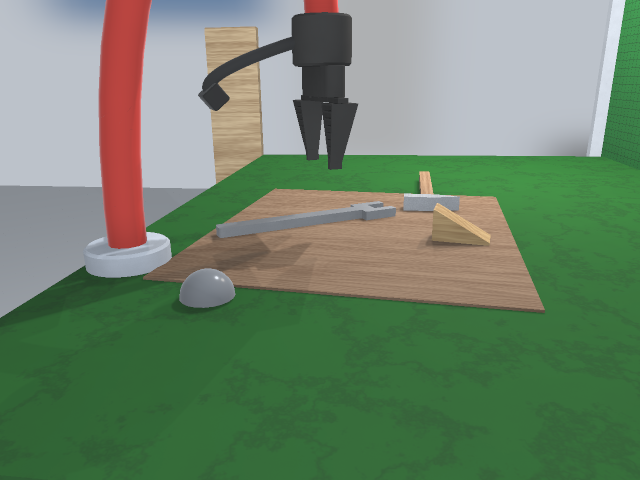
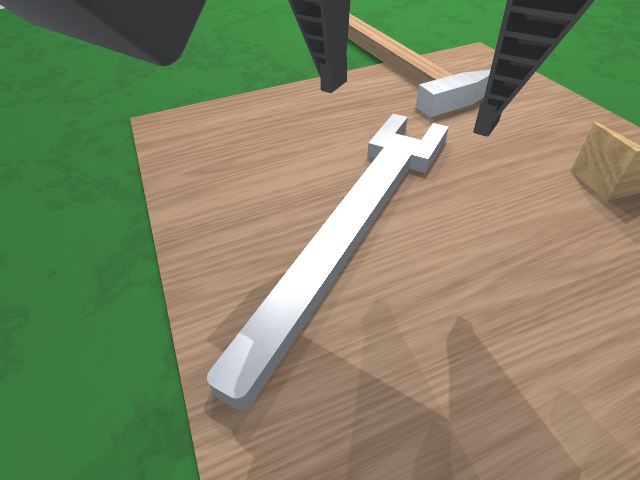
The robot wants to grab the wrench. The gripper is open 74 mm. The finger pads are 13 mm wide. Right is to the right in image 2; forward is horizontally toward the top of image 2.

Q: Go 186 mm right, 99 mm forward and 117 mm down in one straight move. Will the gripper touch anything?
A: Yes.
